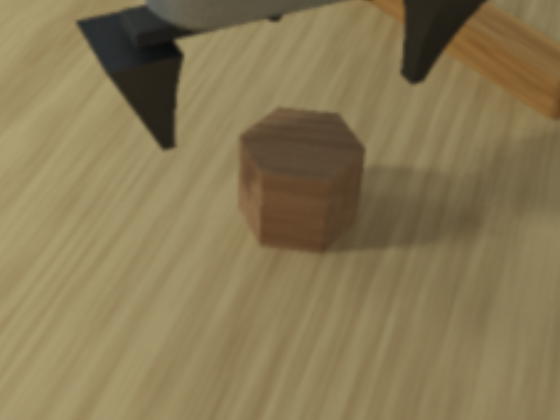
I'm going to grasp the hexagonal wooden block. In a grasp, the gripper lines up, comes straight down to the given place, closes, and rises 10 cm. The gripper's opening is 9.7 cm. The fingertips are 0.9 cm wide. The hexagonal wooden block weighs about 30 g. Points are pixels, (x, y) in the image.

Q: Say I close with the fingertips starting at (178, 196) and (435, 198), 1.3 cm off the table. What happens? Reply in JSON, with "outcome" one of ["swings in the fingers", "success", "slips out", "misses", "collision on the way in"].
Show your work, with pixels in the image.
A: Way in: clear.
The fingers overlap it by 2.2 cm from their tips.
Width at the pads: 4.4 cm
Once gripped, the pads press on it about 10° from head-on.
Weight: about 30 g
Center of mass: (299, 179), 0.6 cm horizontally from the middle of where it's gripped
The pads can hold that.
Answer: {"outcome": "success"}
